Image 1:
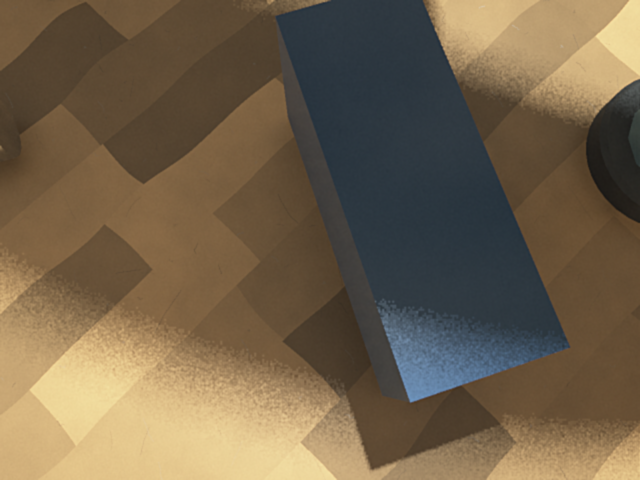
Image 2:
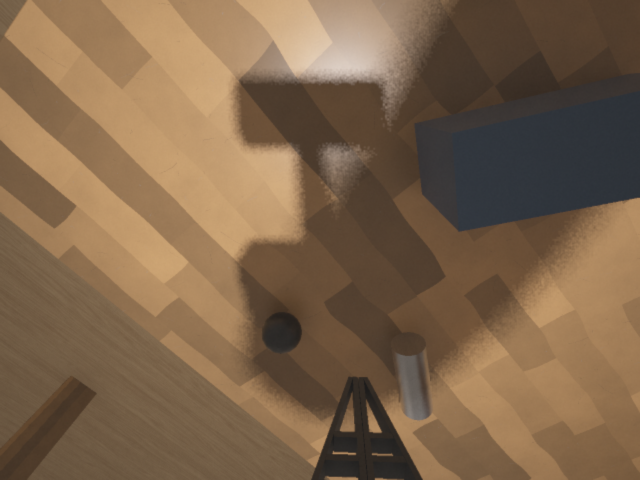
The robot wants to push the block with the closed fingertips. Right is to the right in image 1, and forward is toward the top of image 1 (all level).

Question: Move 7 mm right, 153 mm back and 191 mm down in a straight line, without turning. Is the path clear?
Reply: Yes.
